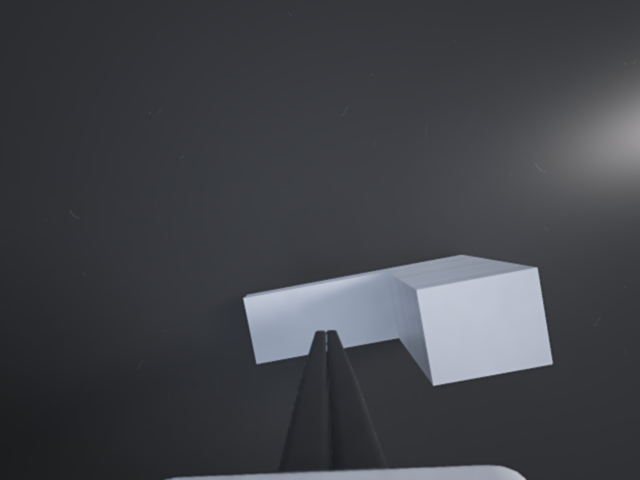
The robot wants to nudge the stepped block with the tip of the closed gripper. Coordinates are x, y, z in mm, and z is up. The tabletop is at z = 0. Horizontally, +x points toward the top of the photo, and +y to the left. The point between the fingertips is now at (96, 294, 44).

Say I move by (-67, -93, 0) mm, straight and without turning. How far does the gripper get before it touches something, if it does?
All the way

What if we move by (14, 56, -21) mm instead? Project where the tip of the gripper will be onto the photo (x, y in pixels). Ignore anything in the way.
(234, 302)

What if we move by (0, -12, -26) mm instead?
(344, 321)
